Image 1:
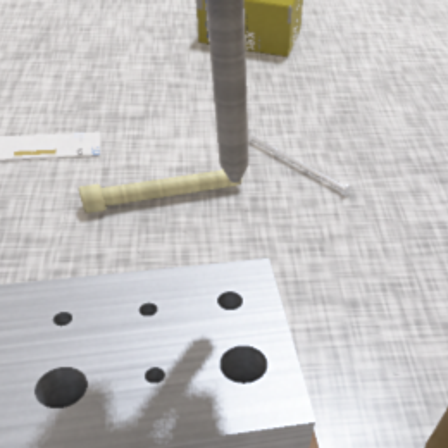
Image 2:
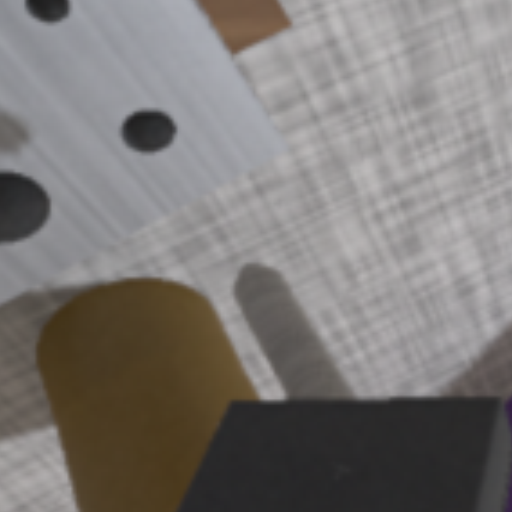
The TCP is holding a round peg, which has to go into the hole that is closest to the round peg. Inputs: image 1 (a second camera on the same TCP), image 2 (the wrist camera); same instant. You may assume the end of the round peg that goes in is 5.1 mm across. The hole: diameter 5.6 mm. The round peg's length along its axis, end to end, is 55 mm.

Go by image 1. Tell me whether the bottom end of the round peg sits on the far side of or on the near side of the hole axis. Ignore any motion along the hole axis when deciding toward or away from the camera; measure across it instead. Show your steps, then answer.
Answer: Image 1: tip at [235, 179], hole at [230, 300]
Image 2: tip at [250, 271], hole at [148, 131]
Let g be the gap along the axis, d the offset away from image 1's camera, and s the offset to the right in image 1
s ≈ 1.3 mm
In image 1 it looks 20.5 mm out along the axis: 0.7 g + 0.71 d - 0.01 s = 20.5
In image 2 it looks 2.6 mm across the axis (right is positive): 1.0 d + 0.03 s = 2.6
Solving: g = 26.7 mm, d = 2.6 mm
=> Far side
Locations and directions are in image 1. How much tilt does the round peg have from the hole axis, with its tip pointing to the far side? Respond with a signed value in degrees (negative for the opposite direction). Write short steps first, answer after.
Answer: Tip at [235, 179]
20 mm back along its center line: [227, 48]
If it were straight, that would be at [234, 49]
The difference has a component of 1.4 px to the far side
At about 3.32 px/mm, that's 1.4 / 3.32 = 0.4 mm
Its tail end leans asin(0.4 / 20) = 1° that way, so its tip points to the near side
=> -1
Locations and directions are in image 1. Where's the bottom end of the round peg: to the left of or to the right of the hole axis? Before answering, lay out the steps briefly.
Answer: Tip at [235, 179], hole at [230, 300]
Gap along the axis ≈ 26.7 mm
Pushed straight in, it lands at [236, 291]
Its miss has a component of 6.0 px right
Scale that way ≈ 4.68 px/mm
Offset = 6.0 / 4.68 = 1.3 mm
=> Right
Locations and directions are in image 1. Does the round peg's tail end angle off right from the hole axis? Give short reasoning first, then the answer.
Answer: Tip at [235, 179]
20 mm back along its center line: [227, 48]
If it were straight, that would be at [234, 49]
The difference has a component of 6.9 px left
At about 7.15 px/mm, that's 6.9 / 7.15 = 1.0 mm
Its tail end leans asin(1.0 / 20) = 3° that way, so its tip points right
=> No
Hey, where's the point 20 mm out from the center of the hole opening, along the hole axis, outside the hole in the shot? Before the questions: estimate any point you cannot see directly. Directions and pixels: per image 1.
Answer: [228, 221]
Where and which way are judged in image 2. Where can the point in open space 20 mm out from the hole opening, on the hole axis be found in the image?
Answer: [199, 234]
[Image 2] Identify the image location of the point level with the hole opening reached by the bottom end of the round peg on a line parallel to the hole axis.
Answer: [177, 131]
